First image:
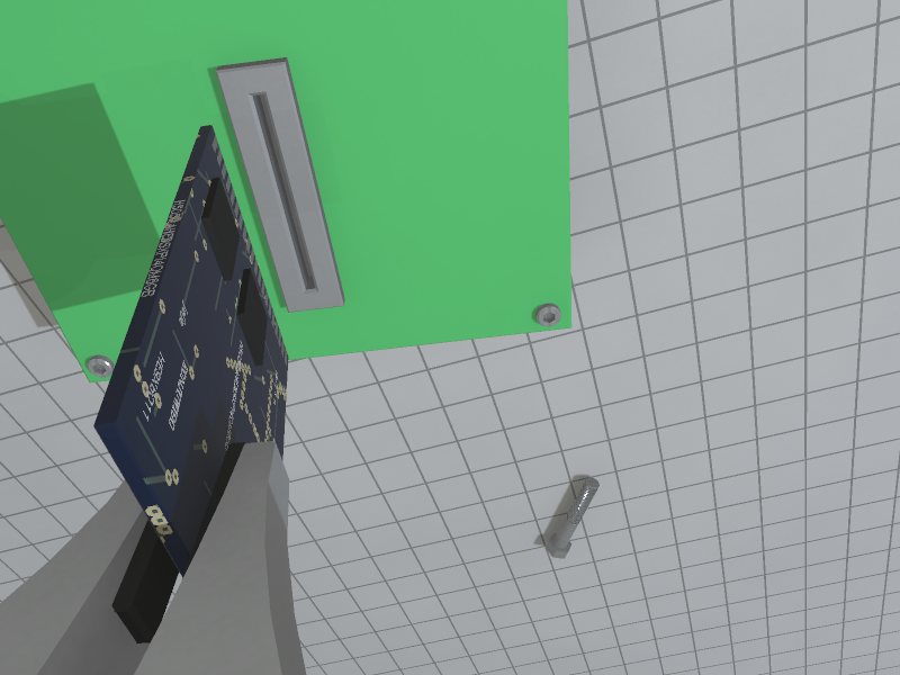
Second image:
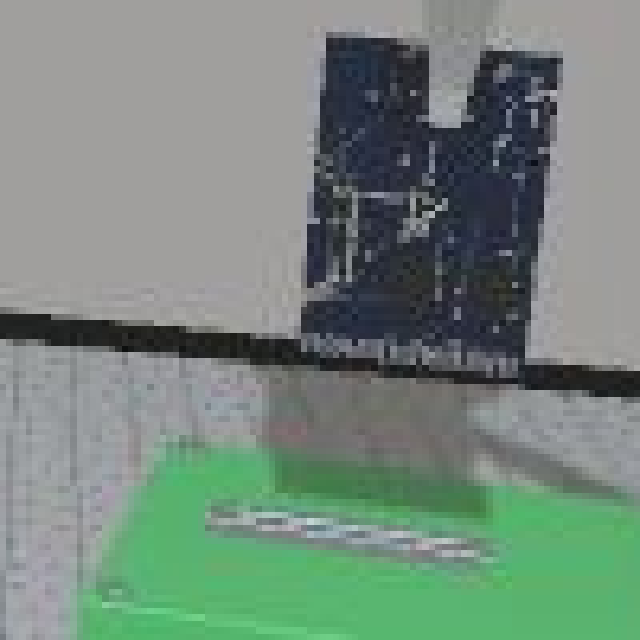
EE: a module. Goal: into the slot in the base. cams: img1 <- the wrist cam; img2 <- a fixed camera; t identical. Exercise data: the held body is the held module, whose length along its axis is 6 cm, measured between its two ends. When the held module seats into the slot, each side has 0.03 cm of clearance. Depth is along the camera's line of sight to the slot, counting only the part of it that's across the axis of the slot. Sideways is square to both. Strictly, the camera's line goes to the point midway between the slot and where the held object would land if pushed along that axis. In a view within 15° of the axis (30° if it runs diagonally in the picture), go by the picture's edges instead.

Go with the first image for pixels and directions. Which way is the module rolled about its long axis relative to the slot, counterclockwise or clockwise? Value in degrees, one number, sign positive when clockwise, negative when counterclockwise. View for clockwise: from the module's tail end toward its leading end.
0

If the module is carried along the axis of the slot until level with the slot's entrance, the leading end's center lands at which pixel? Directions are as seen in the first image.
[280, 168]

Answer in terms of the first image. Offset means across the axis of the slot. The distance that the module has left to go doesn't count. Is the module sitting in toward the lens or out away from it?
in

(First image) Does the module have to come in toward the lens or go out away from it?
out

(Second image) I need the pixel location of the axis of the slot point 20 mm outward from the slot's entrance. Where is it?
[362, 424]

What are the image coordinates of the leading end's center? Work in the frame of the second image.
[409, 364]

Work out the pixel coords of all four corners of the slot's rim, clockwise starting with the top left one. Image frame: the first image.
[251, 96], [263, 95], [315, 290], [305, 291]

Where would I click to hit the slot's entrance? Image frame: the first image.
[286, 201]

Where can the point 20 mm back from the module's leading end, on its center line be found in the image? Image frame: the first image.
[238, 329]

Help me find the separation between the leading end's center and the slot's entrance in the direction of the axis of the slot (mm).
32.7

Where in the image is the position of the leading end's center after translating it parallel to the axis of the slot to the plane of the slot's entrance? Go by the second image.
[387, 534]

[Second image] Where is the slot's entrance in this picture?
[349, 527]

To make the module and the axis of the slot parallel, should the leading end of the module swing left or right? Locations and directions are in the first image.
Right

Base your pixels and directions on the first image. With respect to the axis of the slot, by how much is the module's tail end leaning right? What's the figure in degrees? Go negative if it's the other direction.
6

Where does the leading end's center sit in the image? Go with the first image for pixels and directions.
[249, 253]

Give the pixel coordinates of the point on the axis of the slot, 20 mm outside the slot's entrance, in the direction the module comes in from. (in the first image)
[270, 252]

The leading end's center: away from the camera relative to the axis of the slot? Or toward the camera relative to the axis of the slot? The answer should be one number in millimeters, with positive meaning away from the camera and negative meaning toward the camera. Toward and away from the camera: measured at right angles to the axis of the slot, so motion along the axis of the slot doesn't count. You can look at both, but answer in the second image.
-0.9
